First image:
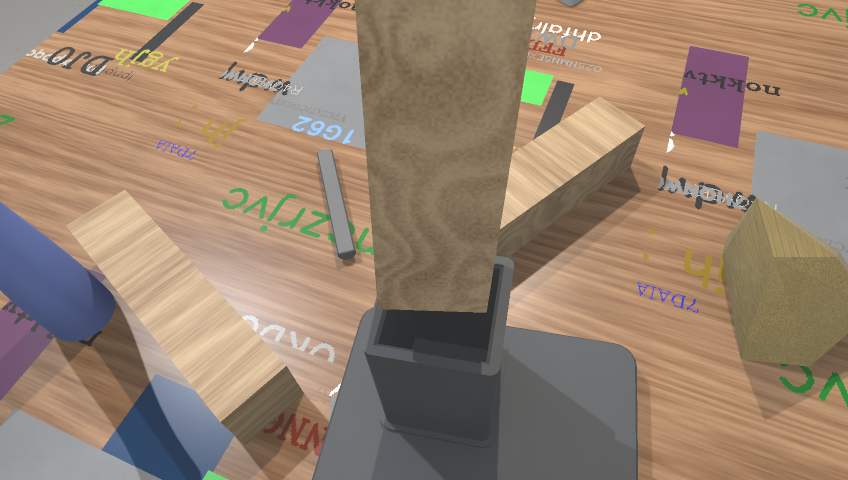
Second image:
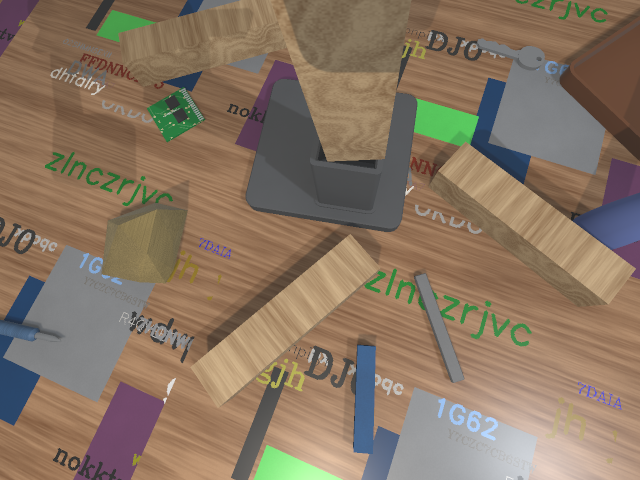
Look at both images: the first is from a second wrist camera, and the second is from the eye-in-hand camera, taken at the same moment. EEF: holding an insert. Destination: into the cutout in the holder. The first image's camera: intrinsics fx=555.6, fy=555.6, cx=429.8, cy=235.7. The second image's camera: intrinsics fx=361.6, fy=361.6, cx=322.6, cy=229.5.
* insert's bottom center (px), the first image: (433, 269)
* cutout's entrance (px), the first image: (441, 303)
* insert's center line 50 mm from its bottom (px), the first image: (439, 112)
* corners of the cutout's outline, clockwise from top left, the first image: (402, 252), (500, 267), (486, 360), (377, 342)
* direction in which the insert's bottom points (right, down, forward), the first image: [-0.02, 0.69, 0.72]
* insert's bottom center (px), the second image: (355, 132)
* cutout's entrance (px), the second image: (350, 137)
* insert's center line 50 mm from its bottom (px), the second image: (351, 79)
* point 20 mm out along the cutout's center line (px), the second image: (351, 115)
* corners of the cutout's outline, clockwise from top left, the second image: (327, 108), (383, 115), (374, 167), (317, 158)
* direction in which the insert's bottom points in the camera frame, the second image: [0.12, 0.11, 0.99]
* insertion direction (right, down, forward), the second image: [0.06, 0.26, 0.97]
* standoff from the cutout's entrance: 11.4 mm
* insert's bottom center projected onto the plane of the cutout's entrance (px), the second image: (354, 144)
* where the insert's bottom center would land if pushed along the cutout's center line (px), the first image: (434, 290)
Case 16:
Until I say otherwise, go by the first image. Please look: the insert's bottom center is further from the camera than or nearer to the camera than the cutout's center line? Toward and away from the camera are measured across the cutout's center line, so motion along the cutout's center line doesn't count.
further
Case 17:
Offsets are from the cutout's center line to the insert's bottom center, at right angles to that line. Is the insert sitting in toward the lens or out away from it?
out
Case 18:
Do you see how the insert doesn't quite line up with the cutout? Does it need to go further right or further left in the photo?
It needs to go further right.
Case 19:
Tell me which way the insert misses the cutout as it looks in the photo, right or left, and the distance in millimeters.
Left, 1.7 millimeters
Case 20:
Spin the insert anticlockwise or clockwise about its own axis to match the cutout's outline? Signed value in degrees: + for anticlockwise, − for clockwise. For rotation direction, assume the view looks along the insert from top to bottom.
-10.1
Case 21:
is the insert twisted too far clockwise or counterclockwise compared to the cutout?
counterclockwise
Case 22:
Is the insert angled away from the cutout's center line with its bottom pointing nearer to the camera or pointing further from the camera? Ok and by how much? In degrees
nearer, 8.1°
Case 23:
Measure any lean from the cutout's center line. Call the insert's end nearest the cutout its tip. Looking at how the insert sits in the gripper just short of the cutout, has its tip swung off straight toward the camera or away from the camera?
Its tip has swung 8.1° toward the camera.
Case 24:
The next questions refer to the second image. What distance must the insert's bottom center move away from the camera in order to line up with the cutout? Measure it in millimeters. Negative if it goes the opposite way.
4.0
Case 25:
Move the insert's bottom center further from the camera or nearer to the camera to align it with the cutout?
further
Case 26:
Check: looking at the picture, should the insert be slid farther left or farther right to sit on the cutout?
Farther left
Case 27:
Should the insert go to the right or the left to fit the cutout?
It should go to the left.
